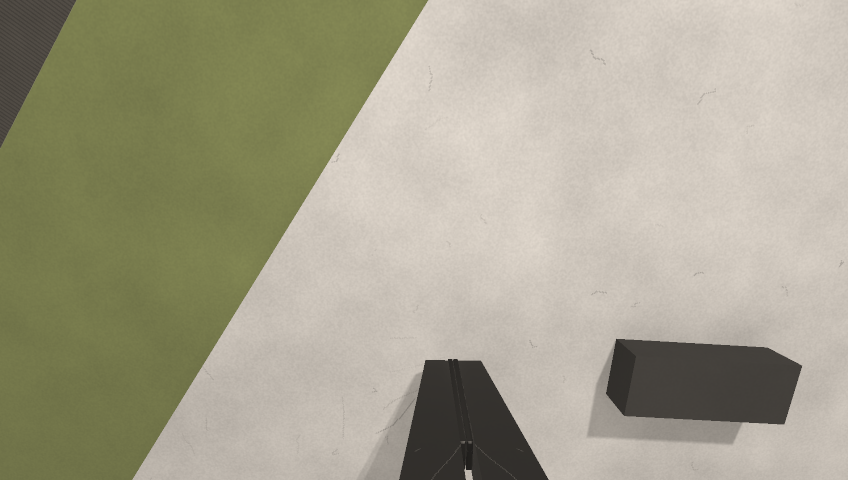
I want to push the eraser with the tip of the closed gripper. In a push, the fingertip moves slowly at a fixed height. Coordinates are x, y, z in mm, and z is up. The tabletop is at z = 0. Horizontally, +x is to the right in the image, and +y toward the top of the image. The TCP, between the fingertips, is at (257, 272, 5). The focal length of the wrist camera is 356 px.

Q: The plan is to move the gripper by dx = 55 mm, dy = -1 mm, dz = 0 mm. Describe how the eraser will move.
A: It slides along with almost no turn.
